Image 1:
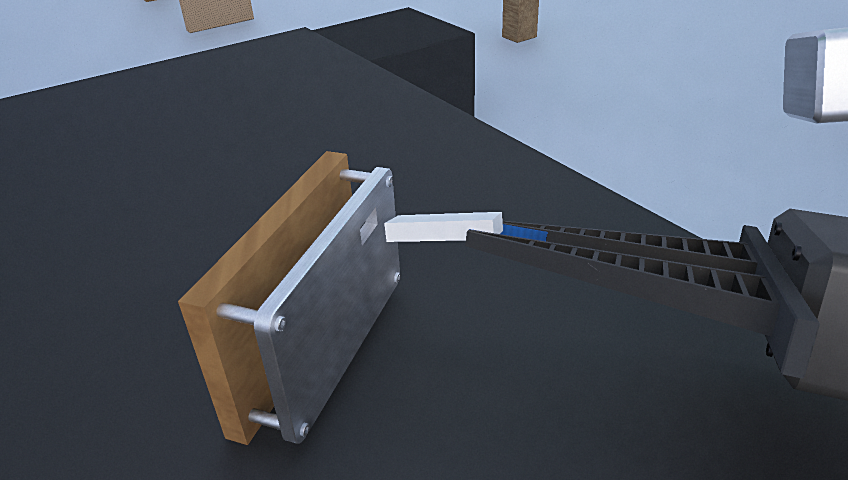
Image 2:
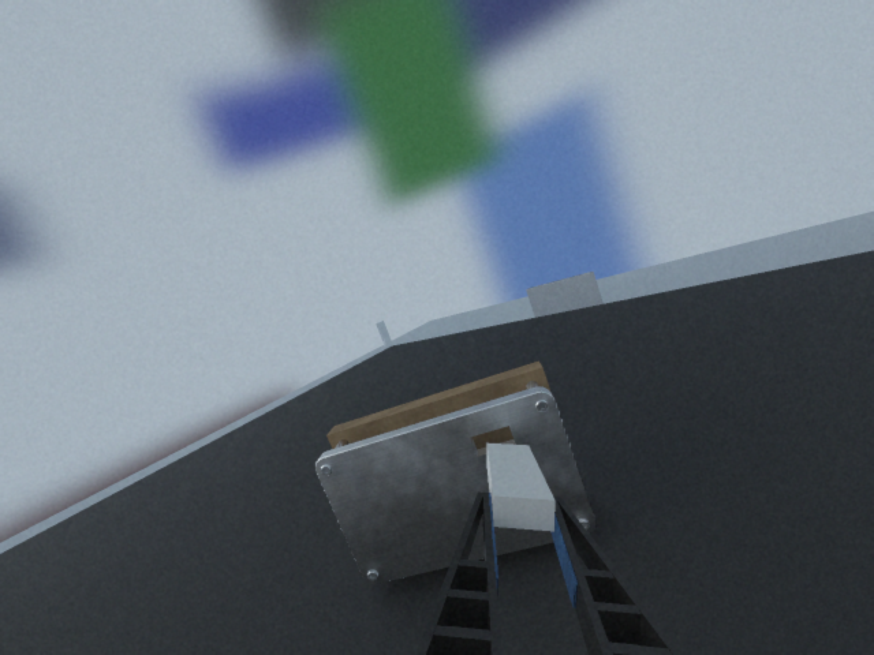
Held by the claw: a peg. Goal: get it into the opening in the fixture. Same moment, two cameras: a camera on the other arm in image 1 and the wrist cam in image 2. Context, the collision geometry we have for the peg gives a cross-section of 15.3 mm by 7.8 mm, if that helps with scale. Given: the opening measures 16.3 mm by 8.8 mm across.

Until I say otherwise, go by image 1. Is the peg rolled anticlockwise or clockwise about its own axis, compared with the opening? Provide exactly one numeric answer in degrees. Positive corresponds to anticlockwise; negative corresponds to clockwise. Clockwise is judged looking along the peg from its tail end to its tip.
-20

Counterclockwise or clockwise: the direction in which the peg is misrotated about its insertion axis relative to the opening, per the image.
clockwise

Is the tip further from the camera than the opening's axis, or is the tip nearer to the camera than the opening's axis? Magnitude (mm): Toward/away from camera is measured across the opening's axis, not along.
Further, 5 mm

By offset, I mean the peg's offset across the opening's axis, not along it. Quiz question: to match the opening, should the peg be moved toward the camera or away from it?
Toward it

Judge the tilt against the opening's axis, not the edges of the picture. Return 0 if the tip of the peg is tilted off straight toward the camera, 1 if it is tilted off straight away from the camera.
1

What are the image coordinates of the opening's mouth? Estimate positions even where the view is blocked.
(368, 226)

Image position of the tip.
(392, 228)

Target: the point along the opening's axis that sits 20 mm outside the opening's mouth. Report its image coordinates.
(414, 234)

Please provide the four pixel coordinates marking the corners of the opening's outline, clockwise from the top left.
(375, 207), (377, 224), (361, 246), (359, 228)

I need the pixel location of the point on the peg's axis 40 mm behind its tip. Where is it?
(485, 225)

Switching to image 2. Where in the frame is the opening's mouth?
(492, 441)

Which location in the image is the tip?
(507, 454)

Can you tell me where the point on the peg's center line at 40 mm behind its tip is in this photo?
(521, 504)

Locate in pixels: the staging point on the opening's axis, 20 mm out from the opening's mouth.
(496, 469)

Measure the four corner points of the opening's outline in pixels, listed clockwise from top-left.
(469, 437), (509, 425), (516, 445), (477, 456)

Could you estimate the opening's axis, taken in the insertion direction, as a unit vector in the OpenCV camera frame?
[0.11, -0.17, 0.98]

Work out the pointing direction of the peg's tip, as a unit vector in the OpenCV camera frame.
[0.12, 0.02, 0.99]

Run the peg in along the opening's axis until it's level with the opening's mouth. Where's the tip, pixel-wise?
(505, 443)

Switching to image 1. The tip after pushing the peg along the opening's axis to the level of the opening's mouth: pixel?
(373, 225)
